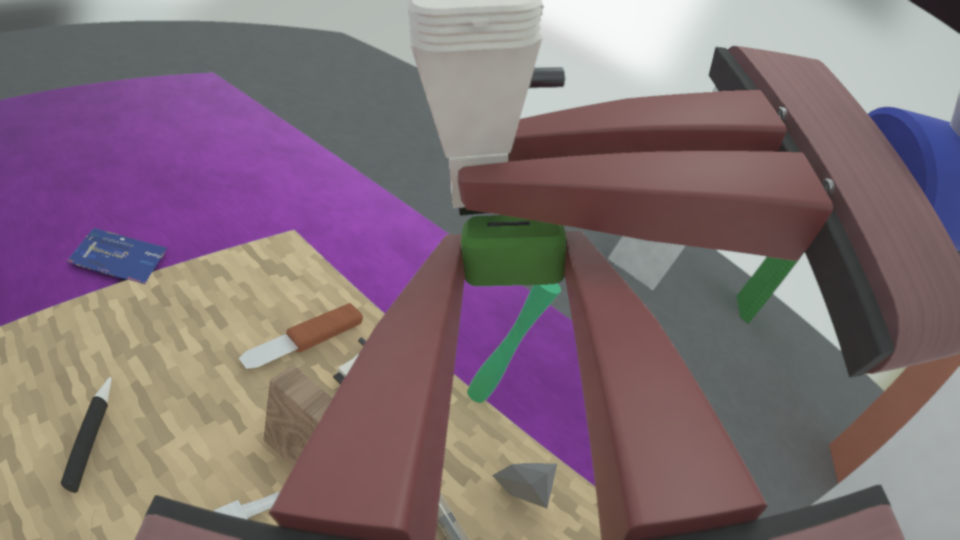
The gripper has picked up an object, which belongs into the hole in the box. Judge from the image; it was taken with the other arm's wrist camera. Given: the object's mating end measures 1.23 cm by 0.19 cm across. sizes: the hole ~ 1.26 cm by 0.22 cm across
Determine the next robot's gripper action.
Tilt the object's tail end 3.1 deg to the left and 17.3 deg further from the camera, pivoting on its tip. Turn it 8.5 deg clockwise, as seen from its tail end. Shift the object 9 mm to the right and 6 mm nearer to the camera. Then guide it straight in.
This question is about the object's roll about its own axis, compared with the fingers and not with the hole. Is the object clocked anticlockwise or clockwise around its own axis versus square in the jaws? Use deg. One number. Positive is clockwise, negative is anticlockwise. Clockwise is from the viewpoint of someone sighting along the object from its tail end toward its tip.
-7.8
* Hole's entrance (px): (508, 223)
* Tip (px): (478, 212)
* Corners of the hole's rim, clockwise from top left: (488, 222), (529, 221), (529, 225), (487, 226)
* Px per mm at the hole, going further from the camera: 1.7
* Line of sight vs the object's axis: 43.9 deg
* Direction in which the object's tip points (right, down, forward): [0.01, 0.58, 0.81]
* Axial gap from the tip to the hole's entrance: 1 mm
